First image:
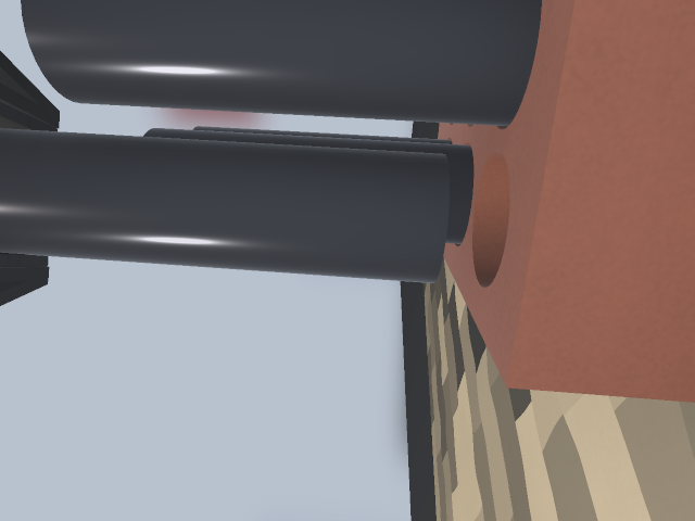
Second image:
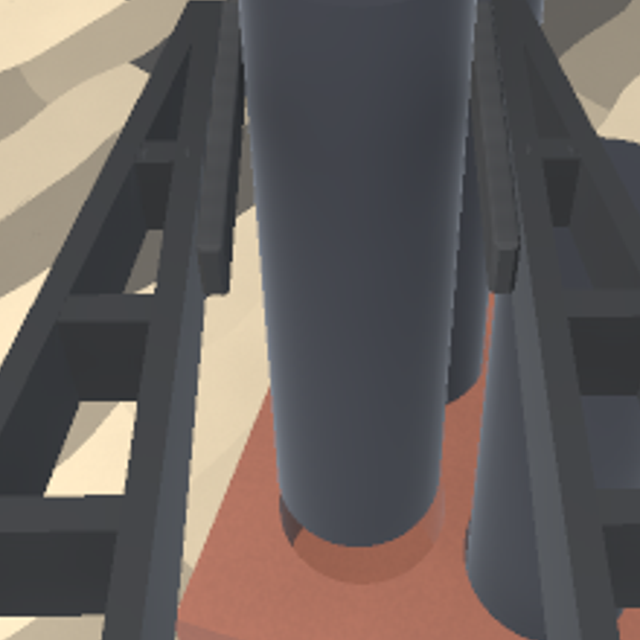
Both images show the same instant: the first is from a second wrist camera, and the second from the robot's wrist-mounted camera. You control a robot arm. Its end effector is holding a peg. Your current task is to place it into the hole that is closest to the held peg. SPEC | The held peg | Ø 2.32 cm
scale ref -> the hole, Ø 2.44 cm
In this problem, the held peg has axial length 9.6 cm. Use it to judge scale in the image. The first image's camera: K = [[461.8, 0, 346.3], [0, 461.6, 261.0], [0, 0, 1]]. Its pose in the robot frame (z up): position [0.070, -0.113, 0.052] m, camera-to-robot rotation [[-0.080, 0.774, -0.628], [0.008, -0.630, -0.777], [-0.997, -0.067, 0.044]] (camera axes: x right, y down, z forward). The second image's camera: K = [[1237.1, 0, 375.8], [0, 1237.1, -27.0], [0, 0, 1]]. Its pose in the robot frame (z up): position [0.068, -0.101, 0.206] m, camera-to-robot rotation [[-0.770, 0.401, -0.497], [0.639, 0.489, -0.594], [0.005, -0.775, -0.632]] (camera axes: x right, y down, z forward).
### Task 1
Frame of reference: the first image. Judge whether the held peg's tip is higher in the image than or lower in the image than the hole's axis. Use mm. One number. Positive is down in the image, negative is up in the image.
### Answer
1
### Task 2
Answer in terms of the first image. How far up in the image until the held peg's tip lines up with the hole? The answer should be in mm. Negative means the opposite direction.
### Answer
1
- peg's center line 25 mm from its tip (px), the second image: (358, 365)
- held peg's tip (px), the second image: (359, 466)
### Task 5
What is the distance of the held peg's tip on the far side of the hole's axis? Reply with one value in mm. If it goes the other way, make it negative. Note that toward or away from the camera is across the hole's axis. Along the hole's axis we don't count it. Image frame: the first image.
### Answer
0
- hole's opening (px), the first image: (488, 219)
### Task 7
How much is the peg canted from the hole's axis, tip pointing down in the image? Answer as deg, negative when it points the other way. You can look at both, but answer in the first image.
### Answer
0
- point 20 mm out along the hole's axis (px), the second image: (362, 426)
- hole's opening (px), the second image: (362, 500)
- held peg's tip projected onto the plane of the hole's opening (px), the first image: (488, 222)
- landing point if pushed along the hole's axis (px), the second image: (359, 499)
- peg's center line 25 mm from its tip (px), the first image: (300, 210)
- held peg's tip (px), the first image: (437, 219)
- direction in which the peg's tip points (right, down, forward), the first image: [1.00, 0.07, -0.05]
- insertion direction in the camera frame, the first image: [1.00, 0.07, -0.04]
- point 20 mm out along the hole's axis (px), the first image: (377, 212)
